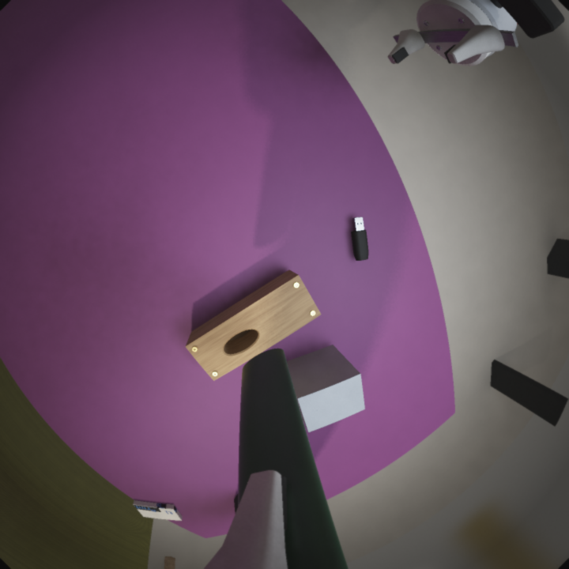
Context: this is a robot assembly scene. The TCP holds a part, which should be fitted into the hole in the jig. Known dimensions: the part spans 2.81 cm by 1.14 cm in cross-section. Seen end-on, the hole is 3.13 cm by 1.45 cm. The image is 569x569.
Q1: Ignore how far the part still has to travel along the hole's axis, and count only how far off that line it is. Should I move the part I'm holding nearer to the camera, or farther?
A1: I should move it farther.
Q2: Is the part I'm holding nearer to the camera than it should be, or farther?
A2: It's nearer than it should be.
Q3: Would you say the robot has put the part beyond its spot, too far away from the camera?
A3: No
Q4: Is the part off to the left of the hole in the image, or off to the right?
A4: It's off to the right.
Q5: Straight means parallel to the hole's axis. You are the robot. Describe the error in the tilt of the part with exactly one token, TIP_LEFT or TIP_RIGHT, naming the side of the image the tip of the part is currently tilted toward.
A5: TIP_RIGHT
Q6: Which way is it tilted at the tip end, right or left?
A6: right
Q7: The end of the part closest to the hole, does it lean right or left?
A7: It leans right.
